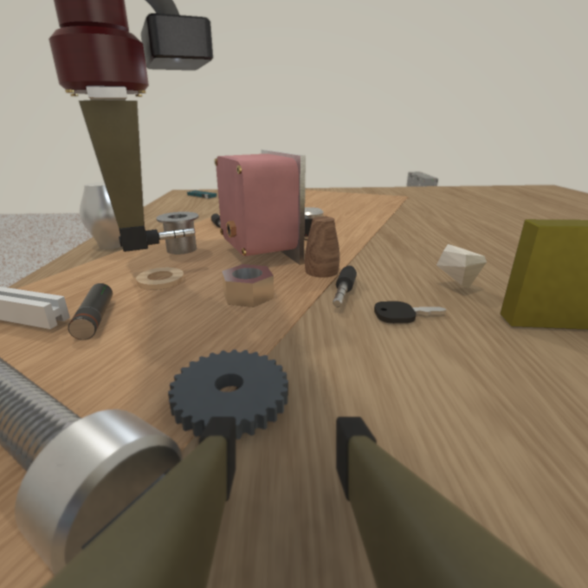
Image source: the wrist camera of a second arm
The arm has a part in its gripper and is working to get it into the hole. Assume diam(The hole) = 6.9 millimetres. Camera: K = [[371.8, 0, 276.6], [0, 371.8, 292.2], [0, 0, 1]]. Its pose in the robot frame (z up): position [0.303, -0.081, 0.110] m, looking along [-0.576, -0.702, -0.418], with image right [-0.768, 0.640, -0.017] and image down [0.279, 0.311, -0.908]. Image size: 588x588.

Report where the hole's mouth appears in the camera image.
(228, 229)

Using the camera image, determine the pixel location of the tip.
(194, 231)

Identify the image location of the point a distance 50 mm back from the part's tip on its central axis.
(131, 239)

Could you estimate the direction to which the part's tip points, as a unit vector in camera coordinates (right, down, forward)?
[0.90, -0.19, 0.38]

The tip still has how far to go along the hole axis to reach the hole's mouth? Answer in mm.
26.8 mm

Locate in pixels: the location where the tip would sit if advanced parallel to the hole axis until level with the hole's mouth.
(225, 227)

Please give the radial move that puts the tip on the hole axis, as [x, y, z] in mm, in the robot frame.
[2.8, 9.4, 0.9]

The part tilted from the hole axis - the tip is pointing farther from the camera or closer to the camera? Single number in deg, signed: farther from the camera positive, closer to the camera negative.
2

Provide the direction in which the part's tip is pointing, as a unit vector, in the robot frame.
[-0.97, 0.25, 0.00]

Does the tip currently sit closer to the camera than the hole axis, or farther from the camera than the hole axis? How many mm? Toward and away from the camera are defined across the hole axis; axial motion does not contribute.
Can't tell exactly from this view: probably between 7.0 mm farther and 21.0 mm farther. I'd look again from closer, or from another side.
